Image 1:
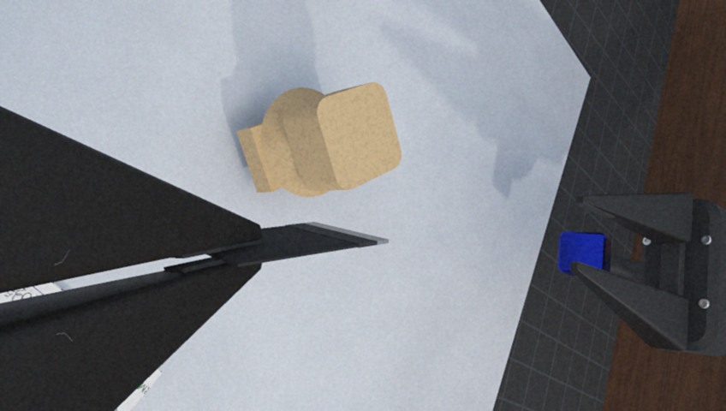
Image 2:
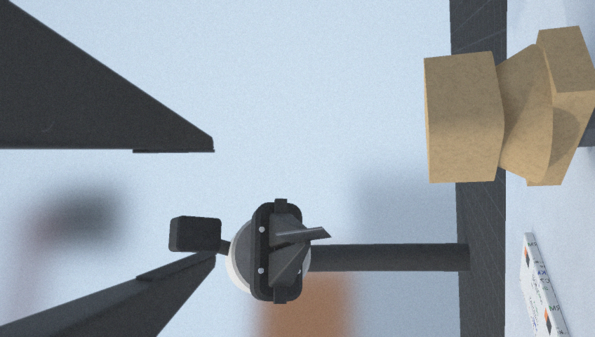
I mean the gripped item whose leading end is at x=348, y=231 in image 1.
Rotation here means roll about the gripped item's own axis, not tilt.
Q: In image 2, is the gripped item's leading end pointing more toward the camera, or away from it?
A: Toward

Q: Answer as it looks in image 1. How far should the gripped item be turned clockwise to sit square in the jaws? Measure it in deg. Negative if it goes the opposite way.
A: -7

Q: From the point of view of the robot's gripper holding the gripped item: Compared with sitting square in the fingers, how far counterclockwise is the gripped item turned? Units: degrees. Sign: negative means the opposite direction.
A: -7

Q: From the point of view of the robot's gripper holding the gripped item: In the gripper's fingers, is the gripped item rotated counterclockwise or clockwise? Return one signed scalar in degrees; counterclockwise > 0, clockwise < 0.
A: -7

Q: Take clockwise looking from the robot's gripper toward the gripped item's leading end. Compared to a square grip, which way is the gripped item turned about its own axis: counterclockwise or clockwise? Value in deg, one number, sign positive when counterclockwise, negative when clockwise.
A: -7
